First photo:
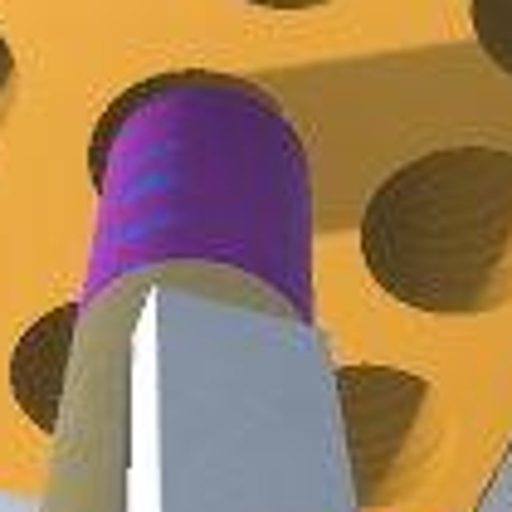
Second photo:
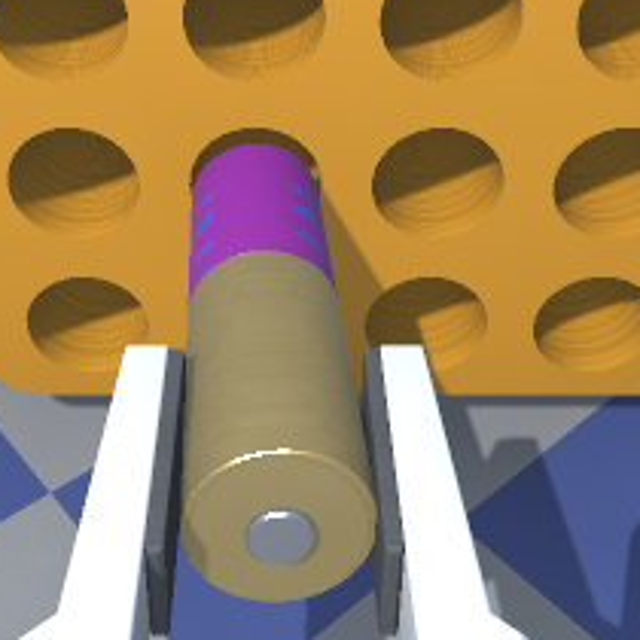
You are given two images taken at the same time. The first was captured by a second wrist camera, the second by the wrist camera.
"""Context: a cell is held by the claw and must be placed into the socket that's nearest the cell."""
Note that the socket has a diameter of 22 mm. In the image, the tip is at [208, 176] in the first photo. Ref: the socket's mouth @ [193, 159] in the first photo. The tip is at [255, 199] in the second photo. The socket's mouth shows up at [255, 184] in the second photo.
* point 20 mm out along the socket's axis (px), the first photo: [196, 279]
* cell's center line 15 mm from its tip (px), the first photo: [201, 255]
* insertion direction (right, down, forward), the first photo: [0.00, -0.46, 0.89]
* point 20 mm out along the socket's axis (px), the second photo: [253, 259]
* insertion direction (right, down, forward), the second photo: [0.00, -0.46, 0.89]
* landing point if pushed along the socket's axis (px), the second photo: [255, 192]
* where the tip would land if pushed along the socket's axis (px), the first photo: [208, 164]
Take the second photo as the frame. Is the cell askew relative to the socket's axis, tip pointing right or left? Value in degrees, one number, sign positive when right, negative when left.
-2.9
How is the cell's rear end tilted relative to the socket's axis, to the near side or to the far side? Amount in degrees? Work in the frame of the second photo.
5.1° to the near side
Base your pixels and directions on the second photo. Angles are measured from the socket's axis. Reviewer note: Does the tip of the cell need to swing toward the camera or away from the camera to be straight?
The tip needs to swing 5.1° toward the camera.
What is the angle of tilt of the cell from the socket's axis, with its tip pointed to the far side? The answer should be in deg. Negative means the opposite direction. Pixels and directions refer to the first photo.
4.6
